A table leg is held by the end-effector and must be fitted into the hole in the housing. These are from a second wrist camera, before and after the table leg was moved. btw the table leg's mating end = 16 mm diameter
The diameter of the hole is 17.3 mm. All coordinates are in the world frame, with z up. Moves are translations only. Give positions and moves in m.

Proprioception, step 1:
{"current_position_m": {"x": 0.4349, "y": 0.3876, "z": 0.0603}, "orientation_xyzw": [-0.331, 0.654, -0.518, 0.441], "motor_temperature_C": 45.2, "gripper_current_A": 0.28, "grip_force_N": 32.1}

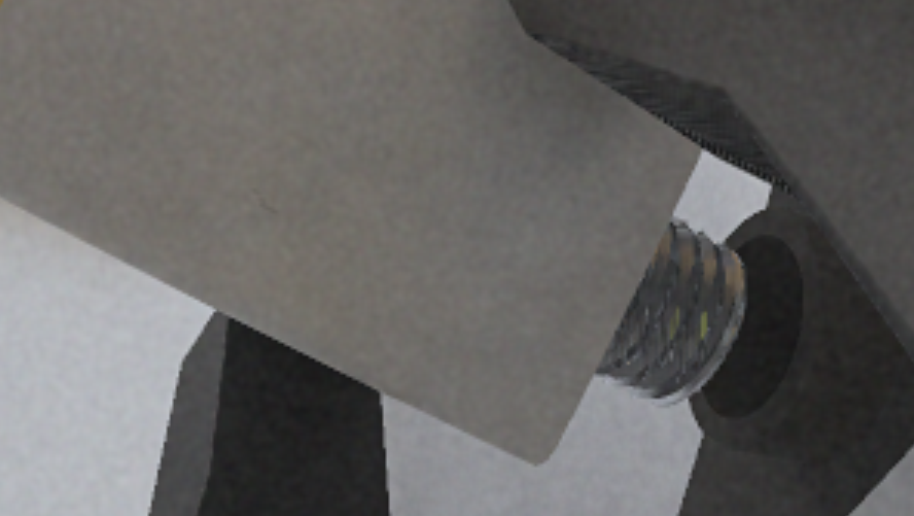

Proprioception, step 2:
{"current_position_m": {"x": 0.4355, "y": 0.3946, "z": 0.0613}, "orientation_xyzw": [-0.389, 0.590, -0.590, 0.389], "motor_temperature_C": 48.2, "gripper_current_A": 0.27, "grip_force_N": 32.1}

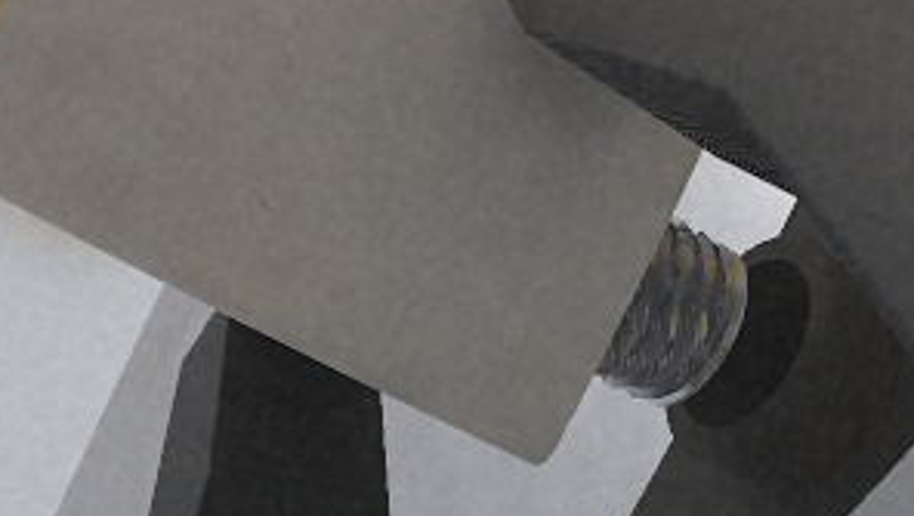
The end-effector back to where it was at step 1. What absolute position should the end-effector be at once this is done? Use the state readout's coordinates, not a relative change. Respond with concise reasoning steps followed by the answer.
Now at {"x": 0.4355, "y": 0.3946, "z": 0.0613}
Move by {"x": -0.0006, "y": -0.0070, "z": -0.0010}
x: 0.4355 - 0.0006 = 0.4349
y: 0.3946 - 0.0070 = 0.3876
z: 0.0613 - 0.0010 = 0.0603
So: {"x": 0.4349, "y": 0.3876, "z": 0.0603}

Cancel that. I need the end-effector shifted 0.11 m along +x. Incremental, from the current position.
{"x": 0.1100, "y": 0.0000, "z": 0.0000}

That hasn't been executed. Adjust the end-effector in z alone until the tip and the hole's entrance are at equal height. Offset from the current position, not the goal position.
{"x": 0.0000, "y": 0.0000, "z": -0.0060}
